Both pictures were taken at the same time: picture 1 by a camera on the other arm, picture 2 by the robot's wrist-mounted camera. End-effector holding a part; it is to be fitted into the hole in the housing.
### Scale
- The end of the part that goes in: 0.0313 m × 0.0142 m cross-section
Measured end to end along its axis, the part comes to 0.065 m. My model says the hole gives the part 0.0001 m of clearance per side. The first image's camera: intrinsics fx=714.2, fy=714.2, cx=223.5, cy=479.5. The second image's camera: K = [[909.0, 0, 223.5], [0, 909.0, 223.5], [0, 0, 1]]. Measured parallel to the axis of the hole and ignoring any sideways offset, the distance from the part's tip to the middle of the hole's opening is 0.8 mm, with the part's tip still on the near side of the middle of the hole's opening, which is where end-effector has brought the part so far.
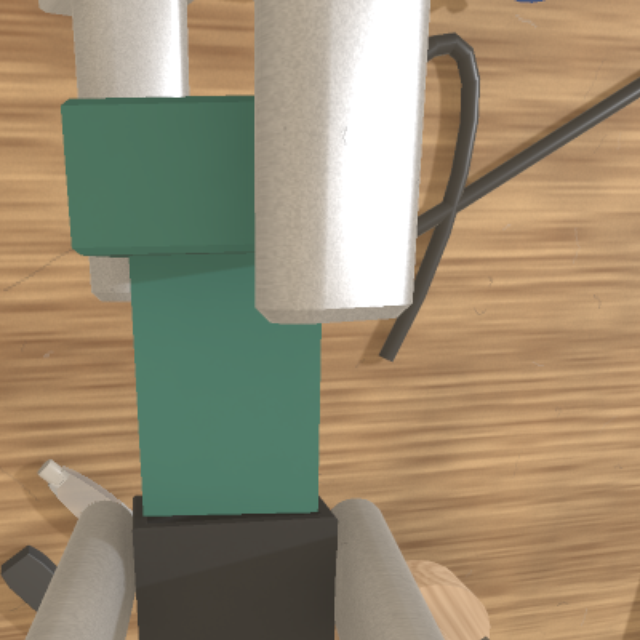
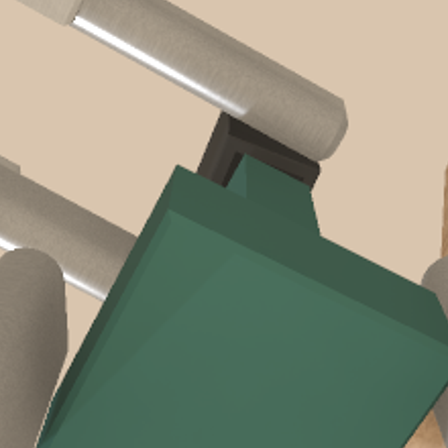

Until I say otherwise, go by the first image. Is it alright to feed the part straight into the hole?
Not yet. Turn the part 6° counterclockwise, as seen from its back end. Then push it straight in.

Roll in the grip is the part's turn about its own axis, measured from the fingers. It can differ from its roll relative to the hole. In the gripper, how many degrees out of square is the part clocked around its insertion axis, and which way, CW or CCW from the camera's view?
27° CW

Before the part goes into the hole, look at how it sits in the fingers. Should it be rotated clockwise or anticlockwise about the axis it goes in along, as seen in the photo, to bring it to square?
It should be rotated anticlockwise.
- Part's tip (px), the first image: [229, 501]
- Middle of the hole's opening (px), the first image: [230, 505]
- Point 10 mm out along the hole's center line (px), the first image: [229, 454]
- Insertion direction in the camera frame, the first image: [0.02, 0.96, 0.29]
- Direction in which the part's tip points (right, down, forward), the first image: [0.02, 0.96, 0.29]
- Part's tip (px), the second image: [239, 235]
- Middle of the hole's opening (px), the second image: [239, 234]
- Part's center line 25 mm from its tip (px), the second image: [240, 290]
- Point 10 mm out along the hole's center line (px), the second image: [239, 254]
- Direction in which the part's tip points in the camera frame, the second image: [0.01, -0.37, 0.93]
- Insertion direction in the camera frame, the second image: [0.01, -0.37, 0.93]
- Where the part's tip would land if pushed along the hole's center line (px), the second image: [239, 234]
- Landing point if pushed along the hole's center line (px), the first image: [230, 505]
